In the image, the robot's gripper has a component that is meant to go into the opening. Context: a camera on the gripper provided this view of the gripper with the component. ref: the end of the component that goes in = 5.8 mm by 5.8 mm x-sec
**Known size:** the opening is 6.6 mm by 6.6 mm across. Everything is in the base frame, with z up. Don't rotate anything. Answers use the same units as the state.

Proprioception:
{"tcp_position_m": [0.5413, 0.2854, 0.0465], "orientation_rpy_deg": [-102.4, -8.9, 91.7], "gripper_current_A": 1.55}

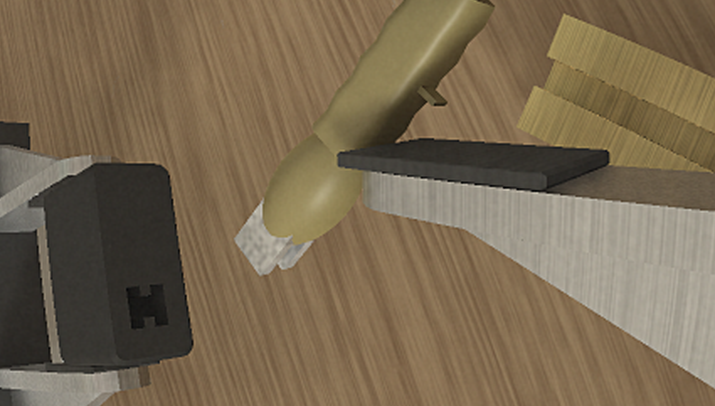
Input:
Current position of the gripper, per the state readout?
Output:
[0.5413, 0.2854, 0.0465]
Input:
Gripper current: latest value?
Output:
1.55 A
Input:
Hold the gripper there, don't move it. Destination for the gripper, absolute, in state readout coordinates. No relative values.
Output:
[0.5413, 0.2854, 0.0465]
